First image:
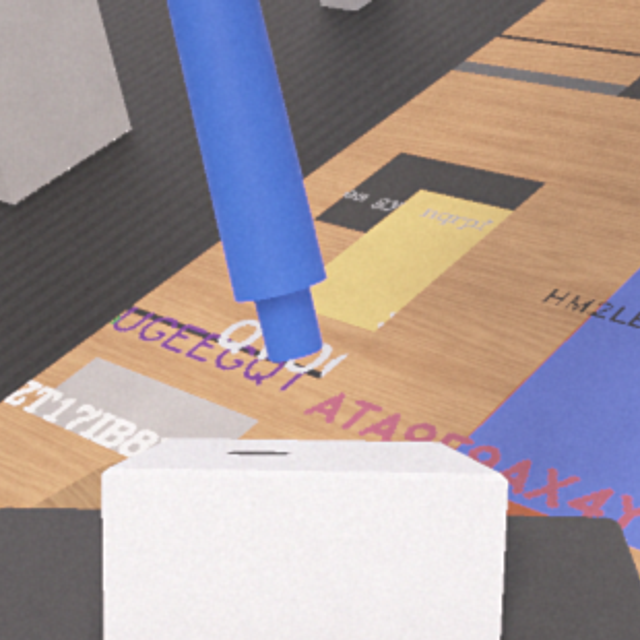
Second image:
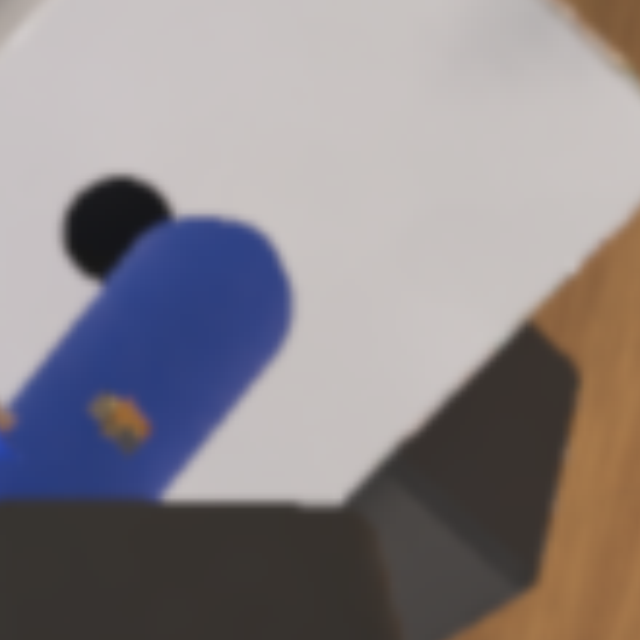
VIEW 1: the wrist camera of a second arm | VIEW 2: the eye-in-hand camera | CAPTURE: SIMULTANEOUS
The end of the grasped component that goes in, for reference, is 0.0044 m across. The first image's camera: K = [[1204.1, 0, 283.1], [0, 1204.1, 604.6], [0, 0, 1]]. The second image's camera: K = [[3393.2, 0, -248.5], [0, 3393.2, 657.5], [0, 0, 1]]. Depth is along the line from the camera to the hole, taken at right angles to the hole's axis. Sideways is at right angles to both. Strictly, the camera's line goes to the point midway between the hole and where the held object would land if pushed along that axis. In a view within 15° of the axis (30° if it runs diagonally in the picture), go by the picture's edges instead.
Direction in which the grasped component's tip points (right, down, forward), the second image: [0.33, -0.36, 0.87]
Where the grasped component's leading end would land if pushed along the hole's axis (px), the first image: (294, 451)
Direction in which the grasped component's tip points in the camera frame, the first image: [0.23, 0.90, 0.37]
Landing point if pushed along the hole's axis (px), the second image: (212, 219)
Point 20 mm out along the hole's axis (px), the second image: (159, 375)
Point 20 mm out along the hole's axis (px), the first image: (261, 179)
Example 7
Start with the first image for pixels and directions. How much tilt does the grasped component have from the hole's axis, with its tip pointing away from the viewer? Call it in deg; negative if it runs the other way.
11.4
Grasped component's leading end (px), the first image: (296, 354)
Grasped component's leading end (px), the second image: (231, 269)
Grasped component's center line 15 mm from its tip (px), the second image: (147, 372)
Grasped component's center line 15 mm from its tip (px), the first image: (249, 154)
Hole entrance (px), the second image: (118, 230)
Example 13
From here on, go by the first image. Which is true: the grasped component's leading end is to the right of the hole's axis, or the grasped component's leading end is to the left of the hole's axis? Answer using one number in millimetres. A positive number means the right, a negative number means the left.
2.8
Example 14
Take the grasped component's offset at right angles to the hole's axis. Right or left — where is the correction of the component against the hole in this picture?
Left
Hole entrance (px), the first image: (258, 453)
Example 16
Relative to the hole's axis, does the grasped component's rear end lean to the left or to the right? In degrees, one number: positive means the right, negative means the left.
-14.4
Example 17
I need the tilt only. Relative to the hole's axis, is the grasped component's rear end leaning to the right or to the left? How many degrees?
14.4 deg left
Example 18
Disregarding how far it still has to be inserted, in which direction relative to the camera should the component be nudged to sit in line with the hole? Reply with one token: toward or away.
toward
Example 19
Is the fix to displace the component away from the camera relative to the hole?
No
